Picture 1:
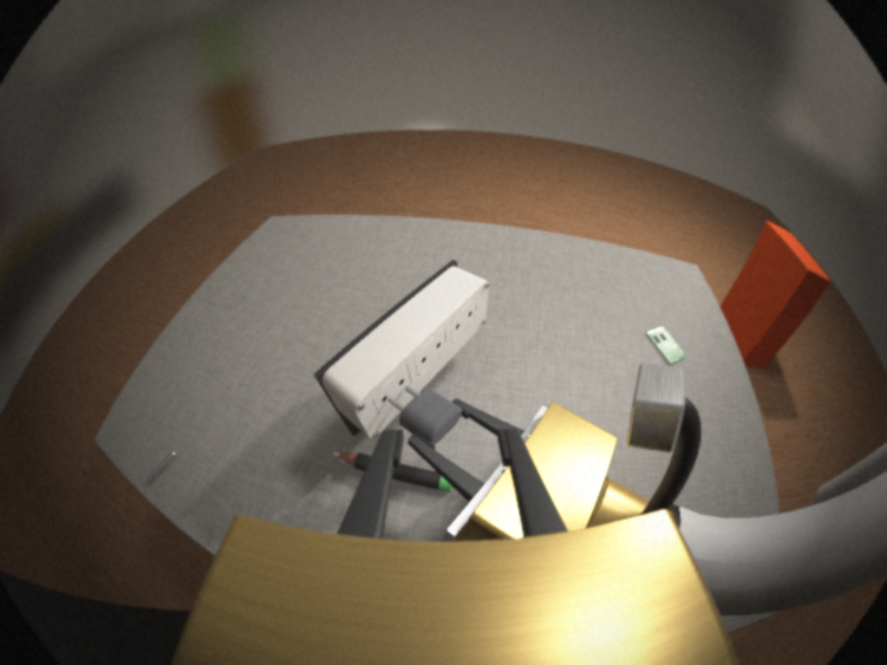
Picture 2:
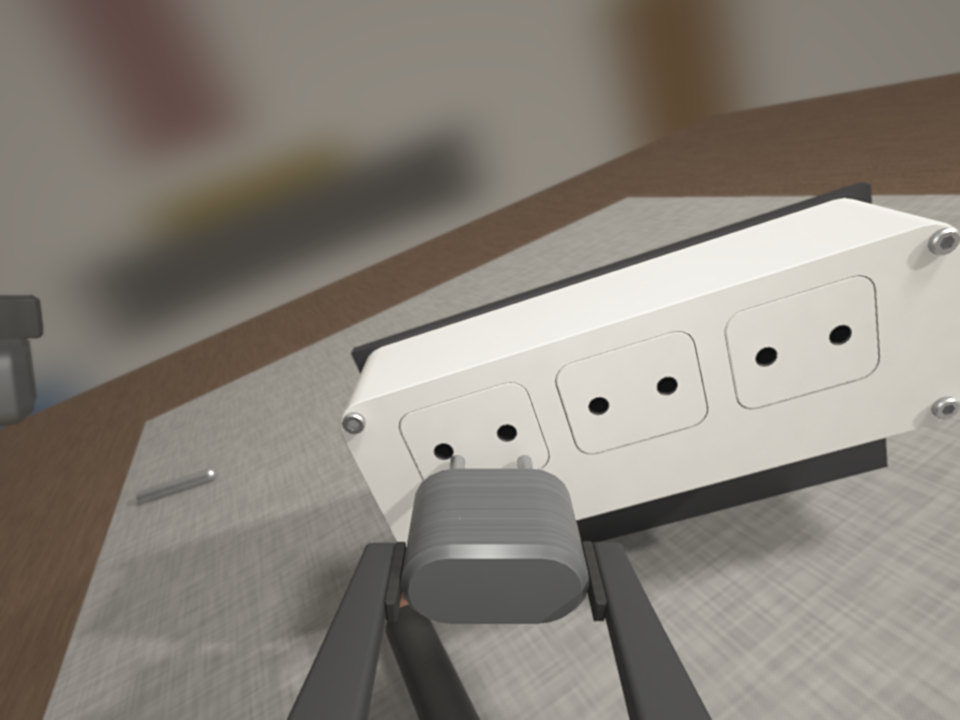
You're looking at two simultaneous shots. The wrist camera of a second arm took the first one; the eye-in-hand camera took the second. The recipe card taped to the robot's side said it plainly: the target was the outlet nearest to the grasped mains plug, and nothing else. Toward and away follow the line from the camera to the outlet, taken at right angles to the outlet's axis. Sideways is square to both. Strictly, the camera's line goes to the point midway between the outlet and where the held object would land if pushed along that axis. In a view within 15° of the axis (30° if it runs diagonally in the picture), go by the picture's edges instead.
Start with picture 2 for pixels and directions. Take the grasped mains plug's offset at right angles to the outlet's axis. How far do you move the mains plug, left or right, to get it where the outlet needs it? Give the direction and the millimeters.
4.5 mm left

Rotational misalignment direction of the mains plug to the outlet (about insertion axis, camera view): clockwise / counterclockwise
clockwise

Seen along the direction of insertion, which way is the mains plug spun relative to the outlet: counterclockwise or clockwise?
It's spun clockwise.

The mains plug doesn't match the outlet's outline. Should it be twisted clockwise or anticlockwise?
anticlockwise

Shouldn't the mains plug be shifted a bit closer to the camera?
Yes

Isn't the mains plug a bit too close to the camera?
No

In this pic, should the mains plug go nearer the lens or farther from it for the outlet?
Nearer
